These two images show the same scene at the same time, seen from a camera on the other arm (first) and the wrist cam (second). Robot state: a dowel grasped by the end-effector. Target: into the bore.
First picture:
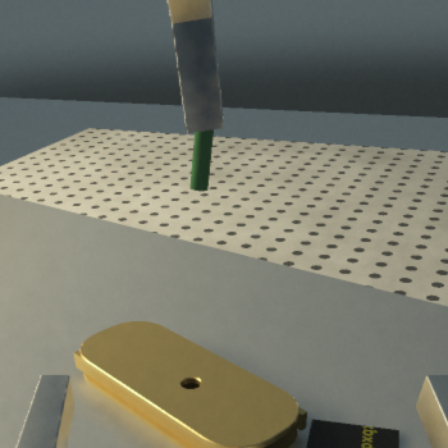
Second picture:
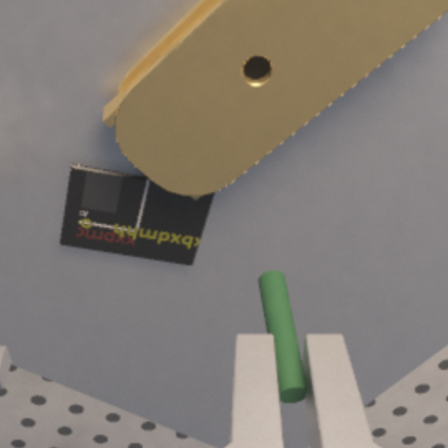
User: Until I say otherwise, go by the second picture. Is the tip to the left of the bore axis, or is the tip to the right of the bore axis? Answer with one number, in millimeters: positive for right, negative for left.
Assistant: -5

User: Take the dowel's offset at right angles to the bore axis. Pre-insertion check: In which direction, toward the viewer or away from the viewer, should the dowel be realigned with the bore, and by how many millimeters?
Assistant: Toward the viewer, 5 mm

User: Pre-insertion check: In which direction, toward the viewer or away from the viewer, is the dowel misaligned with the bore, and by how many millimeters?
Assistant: Away from the viewer, 5 mm

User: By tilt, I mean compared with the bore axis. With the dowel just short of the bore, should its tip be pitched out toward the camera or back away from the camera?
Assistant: Back away from the camera

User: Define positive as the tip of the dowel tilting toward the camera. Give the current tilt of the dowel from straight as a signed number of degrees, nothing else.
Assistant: 8

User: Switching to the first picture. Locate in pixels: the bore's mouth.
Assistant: (190, 383)

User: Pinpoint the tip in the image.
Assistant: (199, 188)

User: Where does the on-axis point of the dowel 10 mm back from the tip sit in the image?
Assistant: (201, 157)

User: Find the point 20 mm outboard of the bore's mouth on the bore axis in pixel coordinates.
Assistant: (188, 341)

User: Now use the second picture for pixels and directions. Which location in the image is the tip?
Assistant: (271, 279)

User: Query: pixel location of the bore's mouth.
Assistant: (257, 70)

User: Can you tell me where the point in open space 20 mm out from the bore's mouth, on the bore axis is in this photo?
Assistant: (263, 108)

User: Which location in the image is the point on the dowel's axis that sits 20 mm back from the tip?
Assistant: (285, 351)

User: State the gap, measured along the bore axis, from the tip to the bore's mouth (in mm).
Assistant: 81

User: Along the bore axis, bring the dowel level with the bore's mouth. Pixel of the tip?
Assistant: (244, 90)

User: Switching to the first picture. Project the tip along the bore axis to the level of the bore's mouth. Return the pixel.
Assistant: (205, 387)
